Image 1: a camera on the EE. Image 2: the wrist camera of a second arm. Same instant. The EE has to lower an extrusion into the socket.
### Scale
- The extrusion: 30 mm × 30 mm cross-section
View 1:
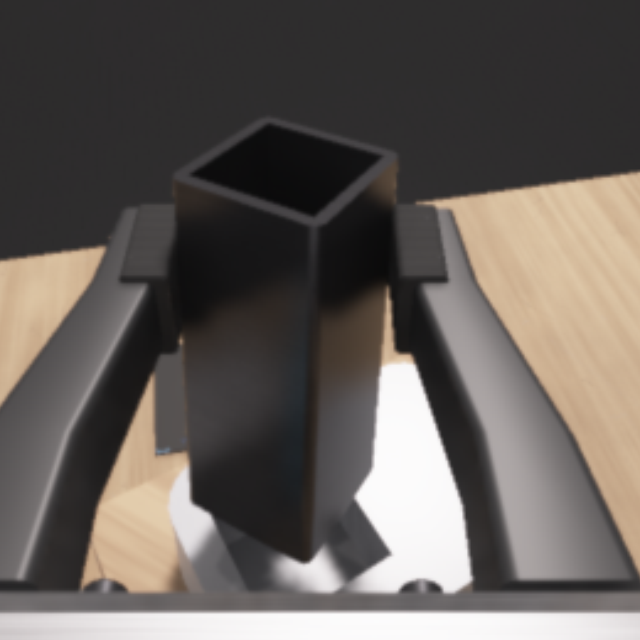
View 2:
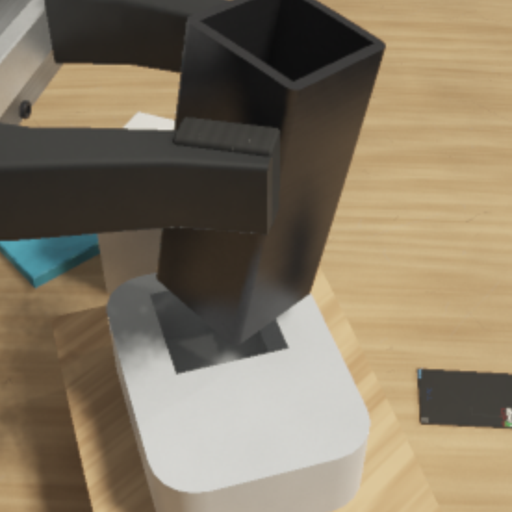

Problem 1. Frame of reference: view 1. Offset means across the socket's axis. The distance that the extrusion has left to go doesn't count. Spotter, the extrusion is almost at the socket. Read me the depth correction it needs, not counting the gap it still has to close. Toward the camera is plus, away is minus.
+4 mm

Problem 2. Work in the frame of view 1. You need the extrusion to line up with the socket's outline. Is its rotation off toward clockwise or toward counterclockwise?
It's off toward counterclockwise.

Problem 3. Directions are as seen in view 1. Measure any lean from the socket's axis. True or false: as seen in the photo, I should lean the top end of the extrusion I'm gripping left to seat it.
True

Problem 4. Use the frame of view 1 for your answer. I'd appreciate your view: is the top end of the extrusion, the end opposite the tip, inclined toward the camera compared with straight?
No

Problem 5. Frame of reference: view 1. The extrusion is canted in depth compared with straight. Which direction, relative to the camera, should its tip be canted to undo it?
Away from the camera

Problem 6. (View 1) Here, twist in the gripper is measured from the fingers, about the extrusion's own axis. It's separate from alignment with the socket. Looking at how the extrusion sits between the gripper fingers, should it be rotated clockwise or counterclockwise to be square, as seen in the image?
Counterclockwise

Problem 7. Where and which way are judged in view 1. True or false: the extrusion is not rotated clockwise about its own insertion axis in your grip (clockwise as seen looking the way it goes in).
False

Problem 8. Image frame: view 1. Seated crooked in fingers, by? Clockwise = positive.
+30°

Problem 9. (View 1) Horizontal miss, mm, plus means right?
-3 mm

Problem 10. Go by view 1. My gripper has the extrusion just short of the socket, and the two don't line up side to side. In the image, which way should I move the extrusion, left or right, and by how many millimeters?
Right, 3 mm
